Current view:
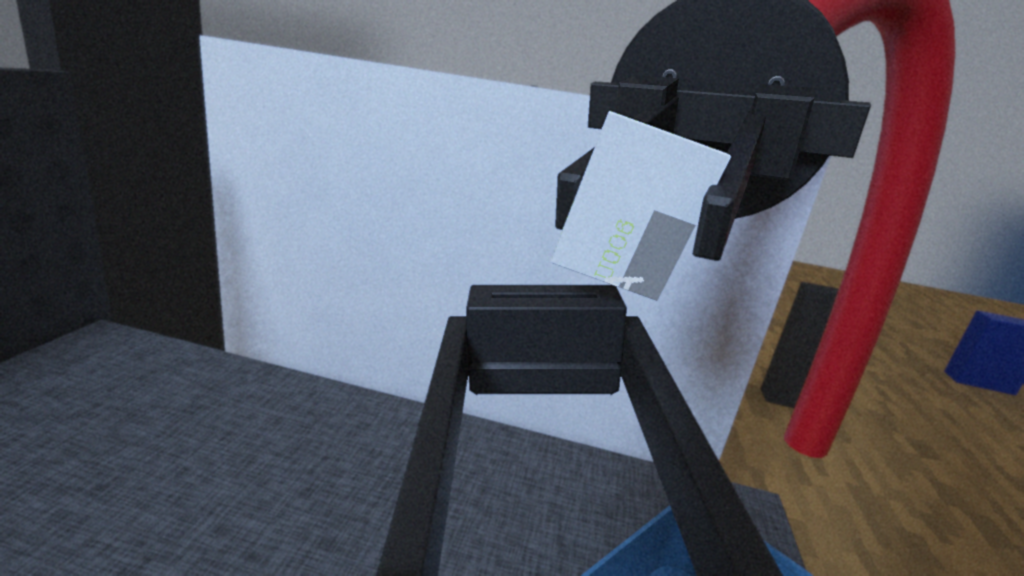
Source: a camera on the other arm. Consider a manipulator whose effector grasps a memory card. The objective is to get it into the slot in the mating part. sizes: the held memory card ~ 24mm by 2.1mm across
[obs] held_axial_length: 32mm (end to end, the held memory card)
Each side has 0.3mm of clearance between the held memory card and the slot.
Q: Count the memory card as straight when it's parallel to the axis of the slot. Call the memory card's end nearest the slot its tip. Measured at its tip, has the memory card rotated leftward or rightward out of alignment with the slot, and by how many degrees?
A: Leftward, 18°

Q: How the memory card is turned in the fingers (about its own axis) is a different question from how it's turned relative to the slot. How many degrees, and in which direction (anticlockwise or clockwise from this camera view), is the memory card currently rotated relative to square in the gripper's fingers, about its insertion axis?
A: 20°, anticlockwise

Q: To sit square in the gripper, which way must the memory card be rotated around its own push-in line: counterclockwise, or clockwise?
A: It must be rotated clockwise, by 20 degrees.

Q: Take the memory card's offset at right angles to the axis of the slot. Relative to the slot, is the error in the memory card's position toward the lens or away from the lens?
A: Toward the lens

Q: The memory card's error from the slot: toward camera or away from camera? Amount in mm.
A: Toward camera, 7.5 mm.

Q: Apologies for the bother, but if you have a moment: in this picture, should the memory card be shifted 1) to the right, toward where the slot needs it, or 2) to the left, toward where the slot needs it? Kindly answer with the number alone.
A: 2

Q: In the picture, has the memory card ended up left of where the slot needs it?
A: No

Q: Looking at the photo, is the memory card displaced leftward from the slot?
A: No

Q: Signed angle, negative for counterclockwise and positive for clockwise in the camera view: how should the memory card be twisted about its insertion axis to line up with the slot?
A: -8°

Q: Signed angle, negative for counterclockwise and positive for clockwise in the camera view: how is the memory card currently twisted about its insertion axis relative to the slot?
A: 8°
